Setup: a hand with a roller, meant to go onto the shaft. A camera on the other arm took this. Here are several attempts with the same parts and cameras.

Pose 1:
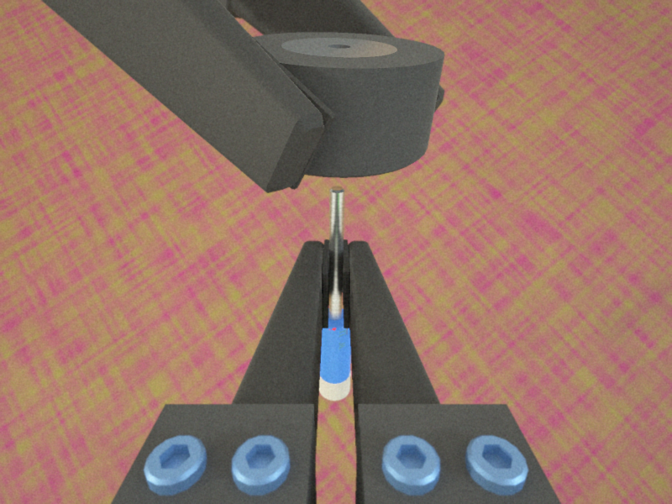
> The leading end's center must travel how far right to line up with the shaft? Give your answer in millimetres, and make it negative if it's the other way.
0.4

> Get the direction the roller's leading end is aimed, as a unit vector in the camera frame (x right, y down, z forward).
[-0.03, 0.80, 0.60]

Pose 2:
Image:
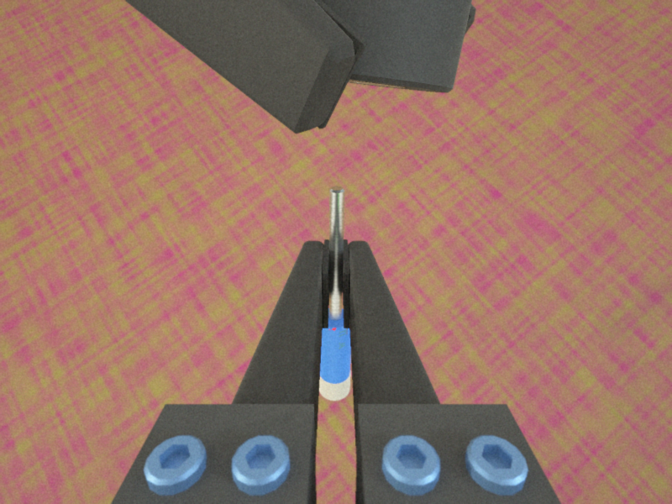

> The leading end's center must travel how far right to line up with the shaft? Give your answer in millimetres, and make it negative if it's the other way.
-3.0

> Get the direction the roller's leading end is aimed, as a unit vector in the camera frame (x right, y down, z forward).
[-0.11, 0.91, 0.40]

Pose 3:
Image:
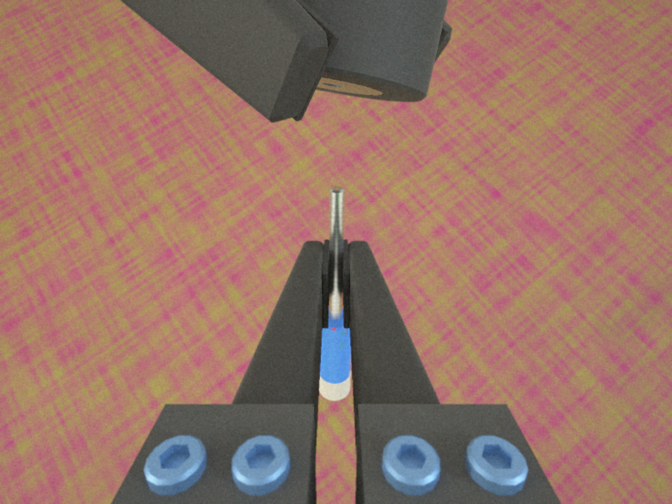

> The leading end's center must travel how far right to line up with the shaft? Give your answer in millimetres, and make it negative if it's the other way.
1.4

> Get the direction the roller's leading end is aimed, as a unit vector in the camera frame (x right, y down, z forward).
[-0.16, 0.94, 0.31]

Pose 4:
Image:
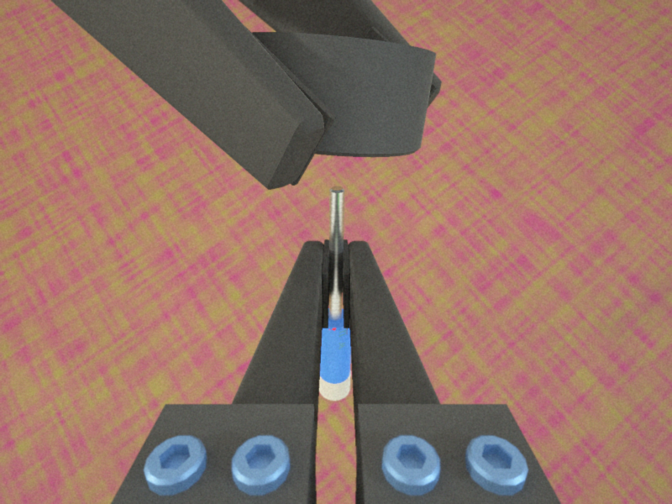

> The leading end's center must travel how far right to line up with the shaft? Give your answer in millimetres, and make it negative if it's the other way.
1.9

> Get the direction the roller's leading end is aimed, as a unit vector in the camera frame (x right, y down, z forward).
[-0.08, 0.91, 0.41]

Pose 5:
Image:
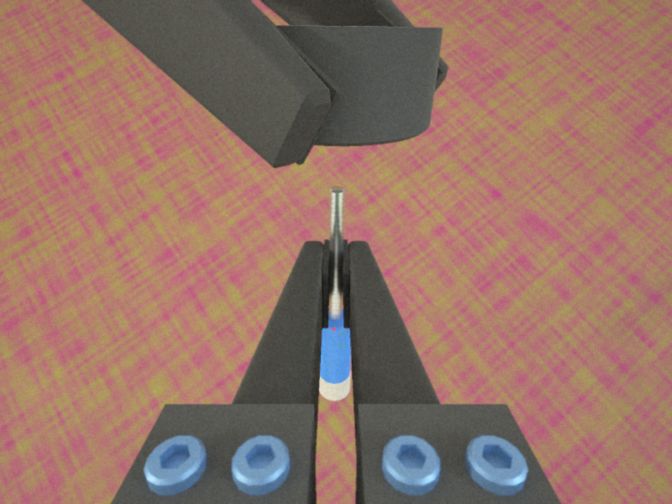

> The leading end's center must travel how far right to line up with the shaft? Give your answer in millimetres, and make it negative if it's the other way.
0.0

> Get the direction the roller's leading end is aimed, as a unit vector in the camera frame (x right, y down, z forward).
[-0.01, 0.86, 0.52]

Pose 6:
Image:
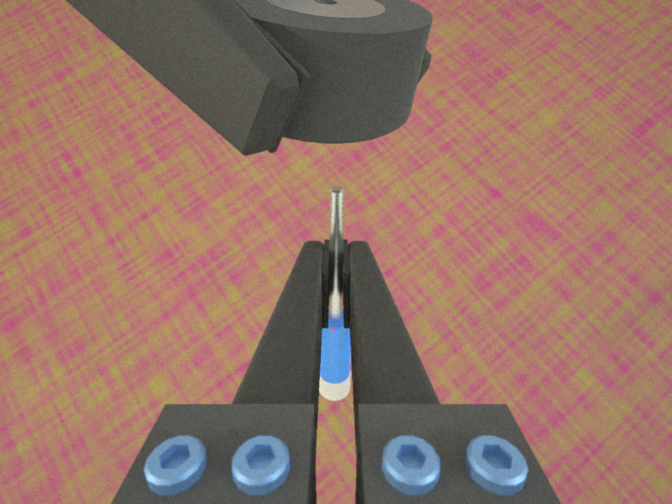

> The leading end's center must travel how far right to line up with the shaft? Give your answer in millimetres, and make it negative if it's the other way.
4.4

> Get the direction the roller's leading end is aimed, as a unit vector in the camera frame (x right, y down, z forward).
[-0.09, 0.72, 0.69]

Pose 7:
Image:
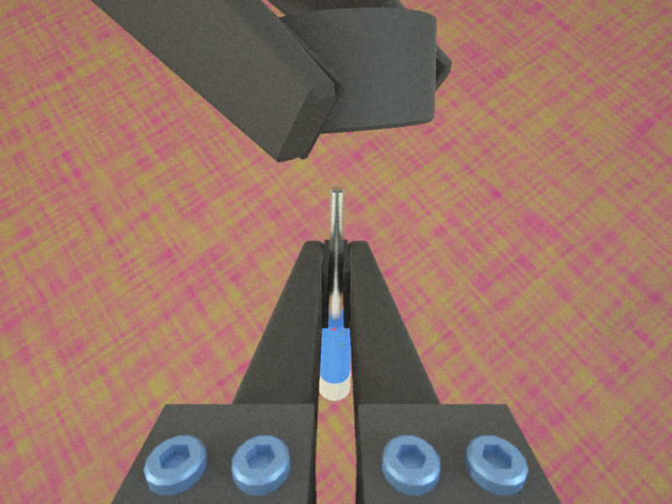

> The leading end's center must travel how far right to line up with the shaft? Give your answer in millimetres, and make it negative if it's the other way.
-0.9

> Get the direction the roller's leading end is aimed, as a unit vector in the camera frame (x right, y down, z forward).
[0.07, 0.93, 0.36]
